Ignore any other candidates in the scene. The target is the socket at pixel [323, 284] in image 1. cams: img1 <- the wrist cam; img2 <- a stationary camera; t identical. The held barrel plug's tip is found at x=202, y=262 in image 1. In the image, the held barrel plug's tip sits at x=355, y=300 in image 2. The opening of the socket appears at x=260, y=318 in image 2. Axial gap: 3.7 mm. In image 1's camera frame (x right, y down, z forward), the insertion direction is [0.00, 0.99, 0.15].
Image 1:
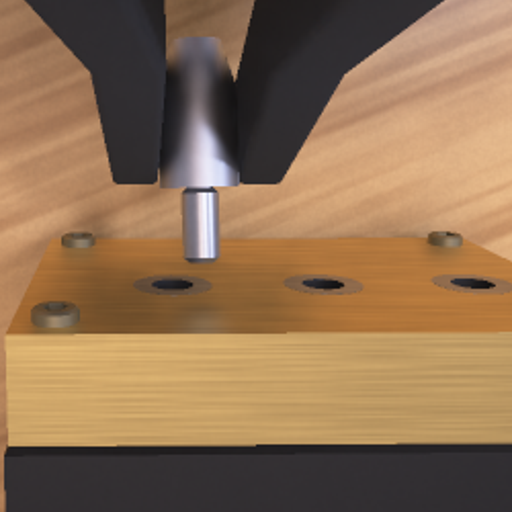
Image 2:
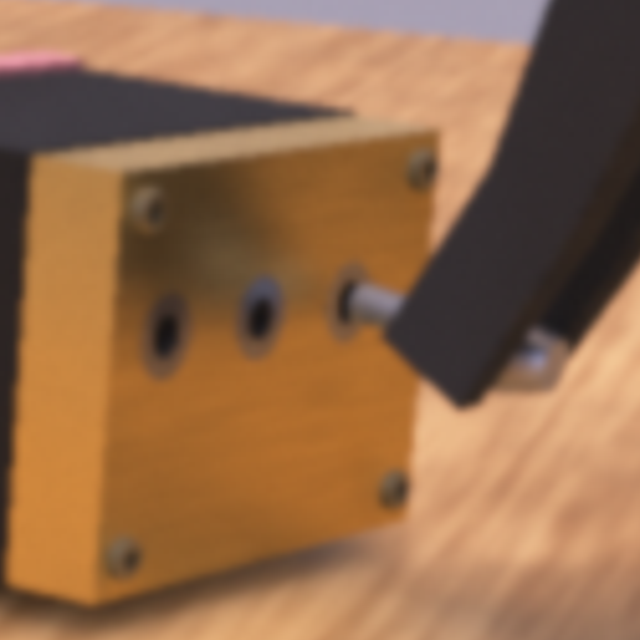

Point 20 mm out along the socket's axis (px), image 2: x=384, y=342
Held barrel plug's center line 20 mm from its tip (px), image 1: x=197, y=125
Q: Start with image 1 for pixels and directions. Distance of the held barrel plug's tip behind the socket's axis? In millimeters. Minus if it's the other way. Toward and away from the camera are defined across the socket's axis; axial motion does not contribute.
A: -4.3
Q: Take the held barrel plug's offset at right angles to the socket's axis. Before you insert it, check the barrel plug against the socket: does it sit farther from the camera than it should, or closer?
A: Closer
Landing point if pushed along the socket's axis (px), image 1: x=201, y=286
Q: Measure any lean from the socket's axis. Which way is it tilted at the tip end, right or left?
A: right
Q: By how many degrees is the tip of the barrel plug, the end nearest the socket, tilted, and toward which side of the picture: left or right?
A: 3.1° to the right
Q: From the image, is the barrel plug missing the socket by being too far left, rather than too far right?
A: Yes
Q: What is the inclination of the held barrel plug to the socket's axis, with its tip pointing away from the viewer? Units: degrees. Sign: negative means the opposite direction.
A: -7.3
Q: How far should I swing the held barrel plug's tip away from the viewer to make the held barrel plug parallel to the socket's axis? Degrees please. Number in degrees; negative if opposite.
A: +7.3
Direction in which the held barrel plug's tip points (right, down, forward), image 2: [-0.82, -0.34, 0.45]
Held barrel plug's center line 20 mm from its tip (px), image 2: x=478, y=341
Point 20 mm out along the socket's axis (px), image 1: x=328, y=150
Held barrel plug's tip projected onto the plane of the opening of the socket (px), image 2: x=333, y=296
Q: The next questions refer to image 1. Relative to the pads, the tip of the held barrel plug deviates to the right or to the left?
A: Right
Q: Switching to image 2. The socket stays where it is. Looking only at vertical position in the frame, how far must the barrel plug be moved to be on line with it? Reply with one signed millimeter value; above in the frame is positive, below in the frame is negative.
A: -4.9 mm
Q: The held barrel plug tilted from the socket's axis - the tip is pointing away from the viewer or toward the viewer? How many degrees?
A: 3.4° toward
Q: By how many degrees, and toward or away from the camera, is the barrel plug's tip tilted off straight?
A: 3.4 degrees, toward the camera.
